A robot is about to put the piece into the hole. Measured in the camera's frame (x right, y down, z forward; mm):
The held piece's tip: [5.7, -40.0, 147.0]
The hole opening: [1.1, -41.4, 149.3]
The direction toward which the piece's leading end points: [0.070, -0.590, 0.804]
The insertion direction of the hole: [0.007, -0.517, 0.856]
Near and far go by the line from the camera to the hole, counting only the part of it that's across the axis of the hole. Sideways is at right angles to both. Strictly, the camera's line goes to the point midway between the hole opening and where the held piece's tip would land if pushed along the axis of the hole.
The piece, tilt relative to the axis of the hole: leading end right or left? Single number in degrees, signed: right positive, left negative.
4

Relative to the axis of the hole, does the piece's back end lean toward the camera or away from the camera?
Away

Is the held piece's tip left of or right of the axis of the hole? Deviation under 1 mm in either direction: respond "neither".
Right
